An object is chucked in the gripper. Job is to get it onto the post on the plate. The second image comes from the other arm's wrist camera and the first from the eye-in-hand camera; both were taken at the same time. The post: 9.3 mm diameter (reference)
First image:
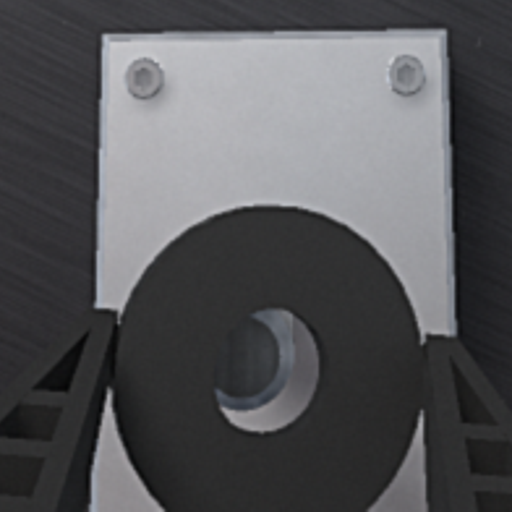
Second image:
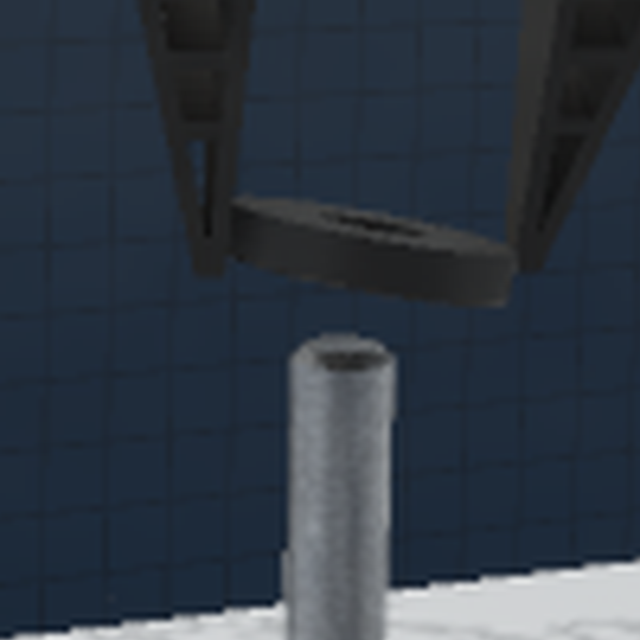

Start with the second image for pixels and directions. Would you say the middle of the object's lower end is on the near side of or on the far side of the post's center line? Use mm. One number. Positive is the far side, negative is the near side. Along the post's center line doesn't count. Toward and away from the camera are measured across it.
1
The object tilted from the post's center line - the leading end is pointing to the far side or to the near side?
near side
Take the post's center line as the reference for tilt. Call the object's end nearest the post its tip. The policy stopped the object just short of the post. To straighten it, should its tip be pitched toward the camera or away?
Its tip should be pitched away from the camera.
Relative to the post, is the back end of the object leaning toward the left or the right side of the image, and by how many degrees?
Toward the right side, 9 degrees
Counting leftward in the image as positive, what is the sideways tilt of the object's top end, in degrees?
-9°
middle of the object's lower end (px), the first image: x=262, y=367
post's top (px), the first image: x=242, y=357
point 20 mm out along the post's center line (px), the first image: x=237, y=401
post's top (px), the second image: x=342, y=344
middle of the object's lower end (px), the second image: x=364, y=277
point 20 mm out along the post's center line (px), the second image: x=348, y=127
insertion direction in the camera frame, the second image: [-0.03, 0.99, 0.12]
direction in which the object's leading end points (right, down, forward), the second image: [-0.18, 0.98, 0.01]
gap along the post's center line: 6 mm
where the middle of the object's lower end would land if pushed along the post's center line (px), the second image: x=362, y=343
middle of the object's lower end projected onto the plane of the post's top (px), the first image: x=263, y=355
